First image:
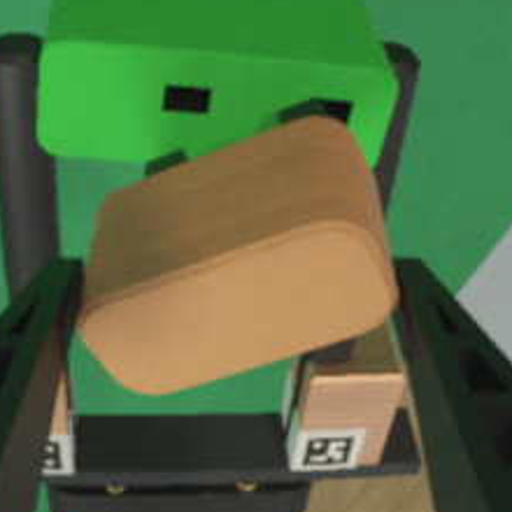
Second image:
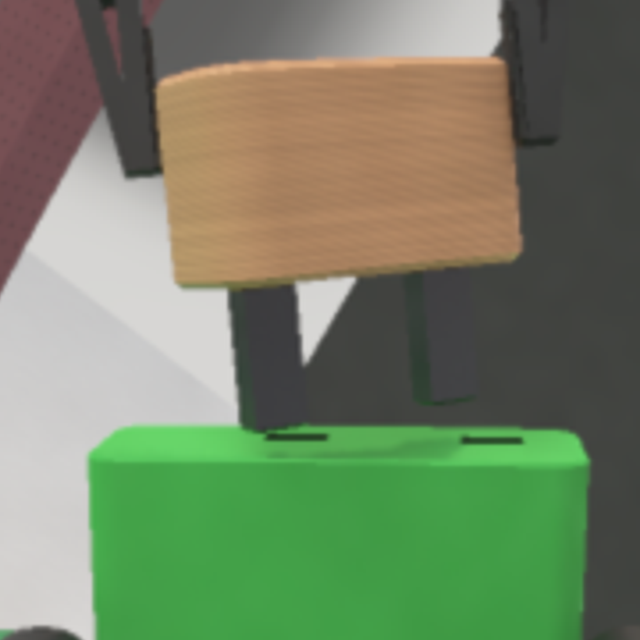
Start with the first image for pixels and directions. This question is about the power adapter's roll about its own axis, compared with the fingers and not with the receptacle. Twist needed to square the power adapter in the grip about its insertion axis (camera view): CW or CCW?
CW
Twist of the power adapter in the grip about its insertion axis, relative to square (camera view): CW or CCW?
CCW
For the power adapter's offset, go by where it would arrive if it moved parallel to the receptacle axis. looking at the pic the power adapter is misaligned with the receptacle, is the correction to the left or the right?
to the right
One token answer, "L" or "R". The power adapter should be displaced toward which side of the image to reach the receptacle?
R
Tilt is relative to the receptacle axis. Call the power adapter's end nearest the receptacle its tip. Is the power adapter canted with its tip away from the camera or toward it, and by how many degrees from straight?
Tip away from the camera, 3°
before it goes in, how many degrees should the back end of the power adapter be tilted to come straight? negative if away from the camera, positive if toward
-3°
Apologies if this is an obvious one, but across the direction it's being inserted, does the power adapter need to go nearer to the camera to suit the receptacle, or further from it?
nearer
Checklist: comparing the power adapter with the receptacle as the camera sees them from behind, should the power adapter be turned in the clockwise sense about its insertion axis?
Yes
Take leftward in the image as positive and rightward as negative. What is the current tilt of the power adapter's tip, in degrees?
-4°
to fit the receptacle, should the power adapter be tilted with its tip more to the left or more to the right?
left
